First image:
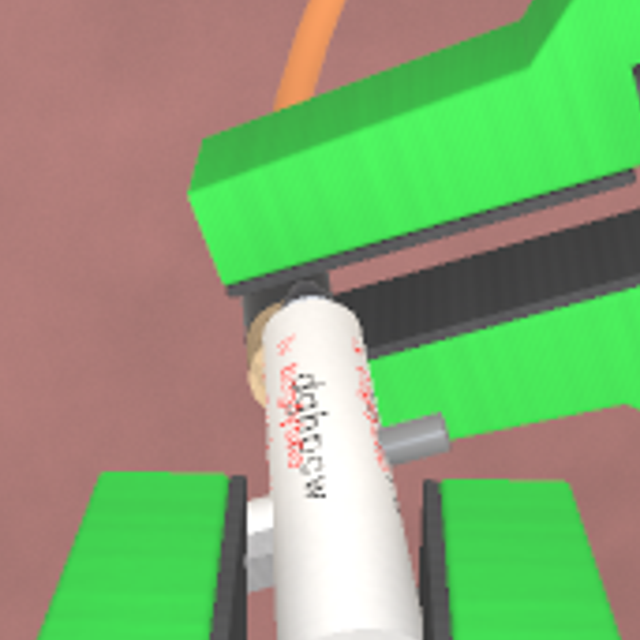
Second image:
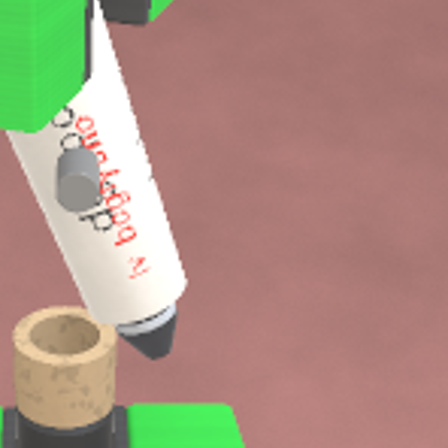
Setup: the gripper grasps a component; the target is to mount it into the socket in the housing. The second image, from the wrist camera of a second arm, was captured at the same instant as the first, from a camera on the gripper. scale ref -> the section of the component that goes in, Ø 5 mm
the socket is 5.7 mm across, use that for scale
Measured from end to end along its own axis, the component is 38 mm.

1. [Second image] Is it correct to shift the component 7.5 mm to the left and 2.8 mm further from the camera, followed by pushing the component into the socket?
Not yet. Tilt the component's rear end 20.2 degrees to the right and 4.8 degrees nearer to the camera, pivoting on its leading end. Then make that move, and slide it straight in.
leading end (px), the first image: (305, 289)
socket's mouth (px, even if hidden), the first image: (298, 375)
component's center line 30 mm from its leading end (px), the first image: (344, 583)
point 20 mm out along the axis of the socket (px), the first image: (317, 492)
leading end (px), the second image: (158, 351)
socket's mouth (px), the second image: (64, 334)
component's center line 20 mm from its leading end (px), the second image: (72, 126)
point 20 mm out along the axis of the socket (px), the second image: (64, 109)
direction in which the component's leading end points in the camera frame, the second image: [0.34, 0.83, 0.44]
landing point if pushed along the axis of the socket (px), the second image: (158, 357)
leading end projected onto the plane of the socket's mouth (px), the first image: (305, 286)
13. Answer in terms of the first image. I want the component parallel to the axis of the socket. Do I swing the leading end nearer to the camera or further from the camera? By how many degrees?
further, 20.6 degrees
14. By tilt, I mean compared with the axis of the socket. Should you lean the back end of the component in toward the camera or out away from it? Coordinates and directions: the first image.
toward
